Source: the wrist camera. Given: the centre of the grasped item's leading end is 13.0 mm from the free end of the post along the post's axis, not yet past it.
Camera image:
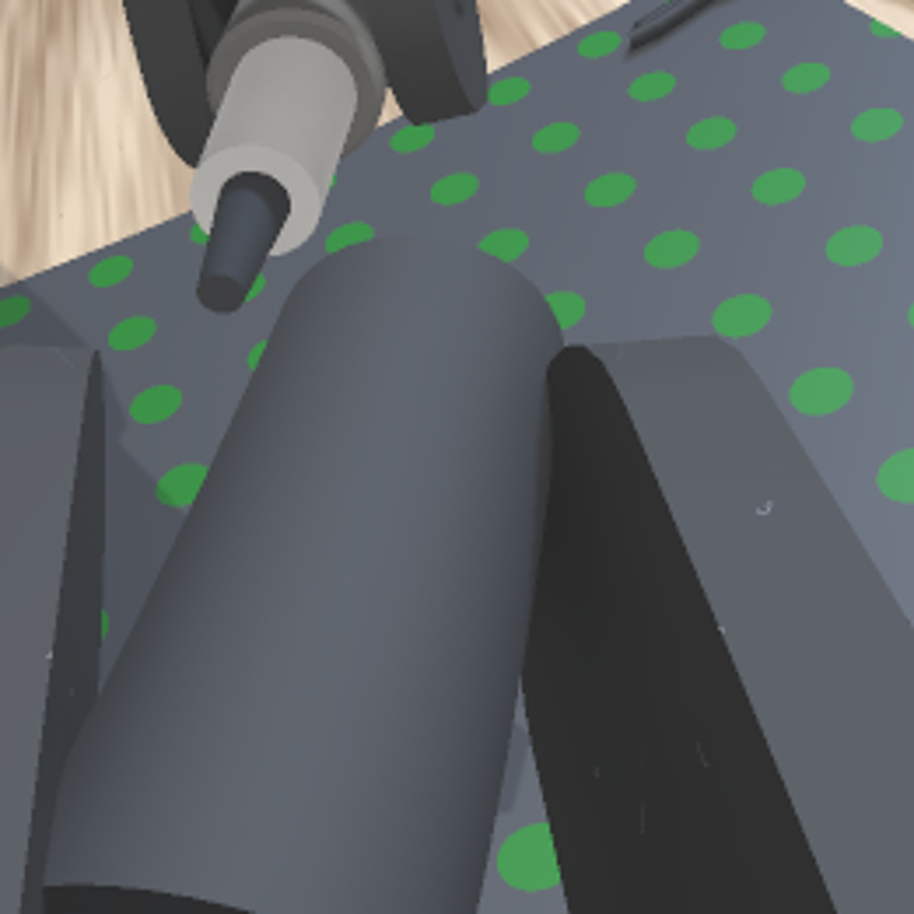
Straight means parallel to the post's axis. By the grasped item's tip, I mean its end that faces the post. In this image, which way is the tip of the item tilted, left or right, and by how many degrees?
Right, 4 degrees
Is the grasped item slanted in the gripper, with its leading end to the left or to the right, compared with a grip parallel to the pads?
Right
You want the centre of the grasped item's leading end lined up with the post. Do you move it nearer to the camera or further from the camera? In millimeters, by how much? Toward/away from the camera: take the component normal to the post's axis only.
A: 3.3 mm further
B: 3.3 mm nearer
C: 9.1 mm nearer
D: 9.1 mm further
D
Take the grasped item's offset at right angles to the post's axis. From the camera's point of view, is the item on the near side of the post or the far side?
The near side.
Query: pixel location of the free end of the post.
(220, 294)
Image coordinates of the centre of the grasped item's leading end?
(420, 350)
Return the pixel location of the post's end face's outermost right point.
(244, 300)
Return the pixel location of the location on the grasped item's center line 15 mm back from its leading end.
(346, 603)
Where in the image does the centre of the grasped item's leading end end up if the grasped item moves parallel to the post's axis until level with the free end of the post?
(440, 195)
